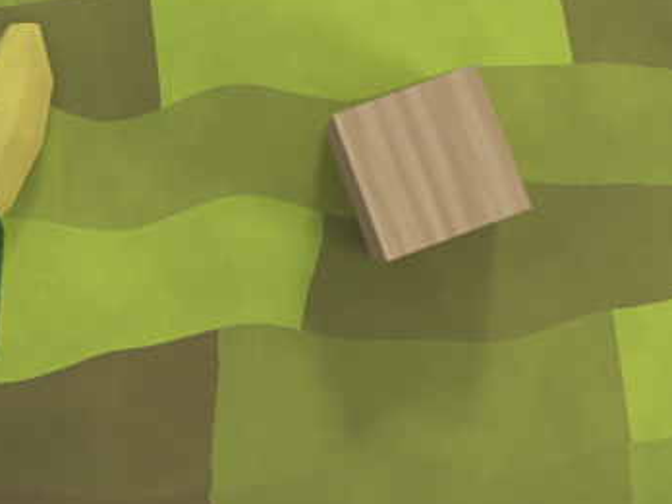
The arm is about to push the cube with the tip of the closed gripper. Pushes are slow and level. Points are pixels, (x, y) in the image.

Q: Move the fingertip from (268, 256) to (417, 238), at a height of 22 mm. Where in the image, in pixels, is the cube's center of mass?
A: (420, 165)

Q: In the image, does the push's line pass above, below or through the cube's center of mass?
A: Below it

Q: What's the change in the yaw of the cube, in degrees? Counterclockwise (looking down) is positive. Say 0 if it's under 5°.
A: 33
